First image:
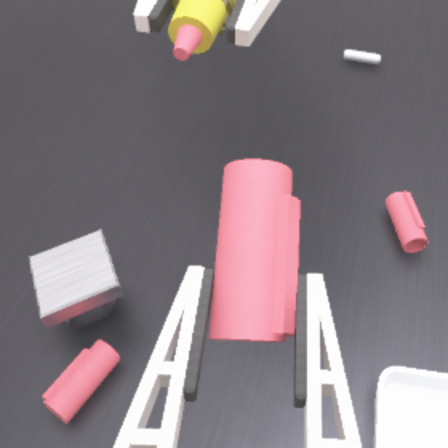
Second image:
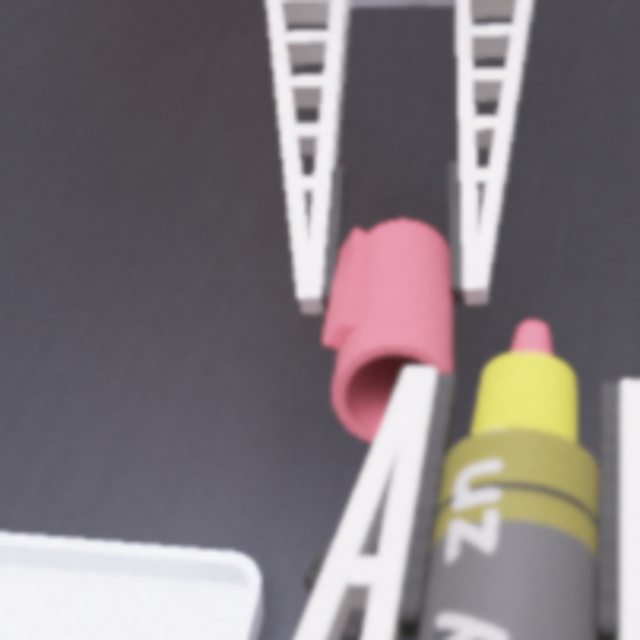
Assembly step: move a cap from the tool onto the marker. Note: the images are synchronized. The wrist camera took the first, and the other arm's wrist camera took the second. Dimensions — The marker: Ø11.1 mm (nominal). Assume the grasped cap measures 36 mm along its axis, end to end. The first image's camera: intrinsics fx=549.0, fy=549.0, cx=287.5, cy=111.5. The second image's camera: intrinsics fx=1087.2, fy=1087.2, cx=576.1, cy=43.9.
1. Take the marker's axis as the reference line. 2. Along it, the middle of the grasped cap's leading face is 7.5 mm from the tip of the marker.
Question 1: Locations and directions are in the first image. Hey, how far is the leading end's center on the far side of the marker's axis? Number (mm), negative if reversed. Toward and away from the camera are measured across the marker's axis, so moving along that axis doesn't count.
18.6

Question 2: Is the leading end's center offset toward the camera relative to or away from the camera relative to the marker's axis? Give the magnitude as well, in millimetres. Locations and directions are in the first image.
Away, 18.6 mm

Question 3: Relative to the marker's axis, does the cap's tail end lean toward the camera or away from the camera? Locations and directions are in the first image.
Away

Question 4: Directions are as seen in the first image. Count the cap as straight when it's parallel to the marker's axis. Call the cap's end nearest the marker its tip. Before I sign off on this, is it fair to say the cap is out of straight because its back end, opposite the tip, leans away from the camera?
Yes

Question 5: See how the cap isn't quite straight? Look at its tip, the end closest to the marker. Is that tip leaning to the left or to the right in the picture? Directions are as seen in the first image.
Left

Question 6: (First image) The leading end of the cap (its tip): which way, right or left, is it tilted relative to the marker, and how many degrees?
Left, 13.2°
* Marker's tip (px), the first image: (180, 54)
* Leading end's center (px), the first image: (258, 170)
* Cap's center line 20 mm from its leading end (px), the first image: (252, 259)
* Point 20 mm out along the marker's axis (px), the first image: (147, 120)
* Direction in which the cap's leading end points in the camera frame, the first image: [0.04, -0.91, 0.41]
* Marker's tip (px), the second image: (533, 330)
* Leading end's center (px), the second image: (392, 395)
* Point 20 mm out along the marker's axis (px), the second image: (544, 202)
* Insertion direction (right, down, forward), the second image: [-0.04, 0.61, -0.79]
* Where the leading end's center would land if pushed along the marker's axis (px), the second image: (382, 446)
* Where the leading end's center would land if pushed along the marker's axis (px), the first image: (264, 146)
